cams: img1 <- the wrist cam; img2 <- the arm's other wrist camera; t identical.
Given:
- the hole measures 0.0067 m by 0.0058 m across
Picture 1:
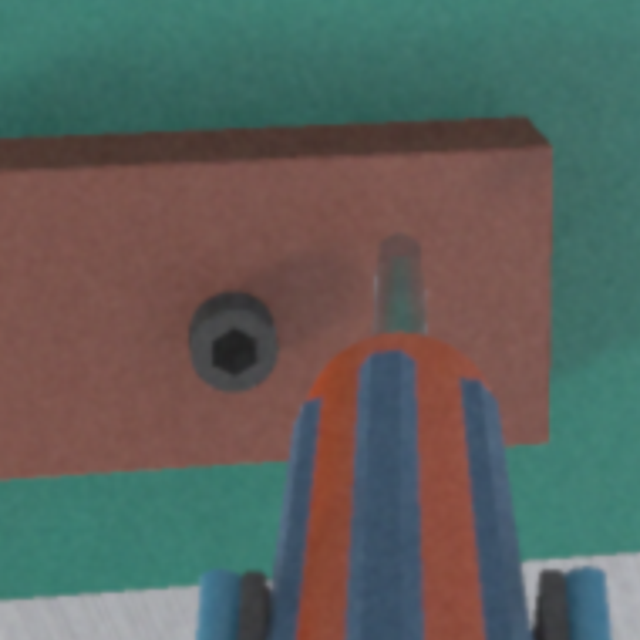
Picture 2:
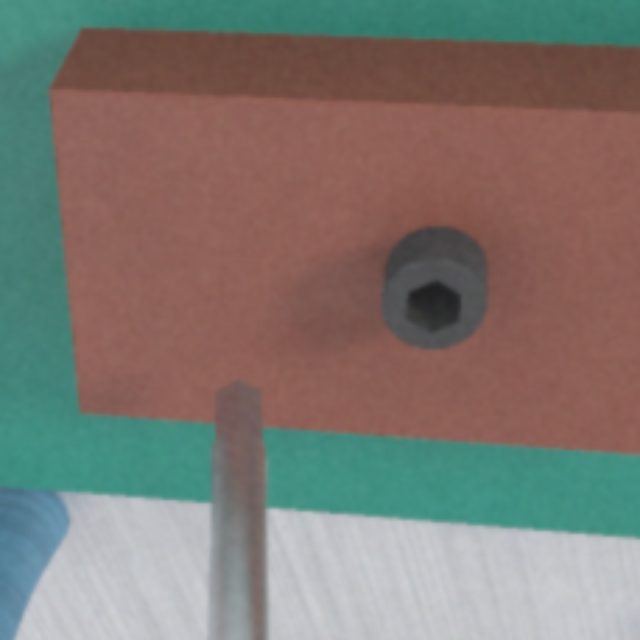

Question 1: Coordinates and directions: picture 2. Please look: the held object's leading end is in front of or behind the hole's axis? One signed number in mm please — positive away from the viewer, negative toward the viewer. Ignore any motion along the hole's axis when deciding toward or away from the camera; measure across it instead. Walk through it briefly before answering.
Picture 2: tip at [238, 399], hole at [433, 307]
Picture 1: tip at [399, 253], hole at [234, 352]
Let g be the gap along the axis, d the offset away from picture 2's camera, and s the offset to the right in picture 2
s ≈ -19.9 mm
In picture 2 it looks 11.1 mm out along the axis: 0.52 g + 0.85 d + 0.1 s = 11.1
In picture 1 it looks -9.7 mm out along the axis: 0.37 g - 0.92 d - 0.15 s = -9.7
Solving: g = 1.6 mm, d = 14.4 mm
So: 14.4
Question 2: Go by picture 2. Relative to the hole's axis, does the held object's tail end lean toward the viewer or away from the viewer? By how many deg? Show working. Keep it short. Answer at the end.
Tip at [238, 399]
30 mm back along its center line: [238, 573]
If it were straight, that would be at [199, 571]
The difference has a component of 2.0 px toward the viewer
At about 7.29 px/mm, that's 2.0 / 7.29 = 0.3 mm
Its tail end leans asin(0.3 / 30) = 1° that way, so its tip points away from the viewer
So: toward, 1°
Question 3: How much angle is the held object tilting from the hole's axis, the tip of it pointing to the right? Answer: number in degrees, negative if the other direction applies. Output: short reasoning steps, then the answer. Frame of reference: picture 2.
Tip at [238, 399]
30 mm back along its center line: [238, 573]
If it were straight, that would be at [199, 571]
The difference has a component of 39.7 px to the right
At about 9.89 px/mm, that's 39.7 / 9.89 = 4.0 mm
Its tail end leans asin(4.0 / 30) = 8° that way, so its tip points to the left
So: -8
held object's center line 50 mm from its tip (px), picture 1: [400, 413]
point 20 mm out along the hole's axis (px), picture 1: [242, 415]
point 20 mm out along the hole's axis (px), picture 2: [426, 415]
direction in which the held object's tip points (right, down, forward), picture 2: [0.03, -0.70, 0.71]
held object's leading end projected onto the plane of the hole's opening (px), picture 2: [240, 391]
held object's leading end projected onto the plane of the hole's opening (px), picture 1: [397, 249]
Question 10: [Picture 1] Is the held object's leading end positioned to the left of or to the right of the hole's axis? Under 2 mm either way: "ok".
right
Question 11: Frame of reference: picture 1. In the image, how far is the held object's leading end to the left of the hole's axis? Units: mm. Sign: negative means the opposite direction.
-23.4
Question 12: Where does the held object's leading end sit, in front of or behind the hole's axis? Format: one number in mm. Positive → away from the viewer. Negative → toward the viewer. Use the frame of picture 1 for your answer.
-7.8
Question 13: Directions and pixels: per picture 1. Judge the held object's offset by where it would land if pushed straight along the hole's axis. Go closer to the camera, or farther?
Farther.
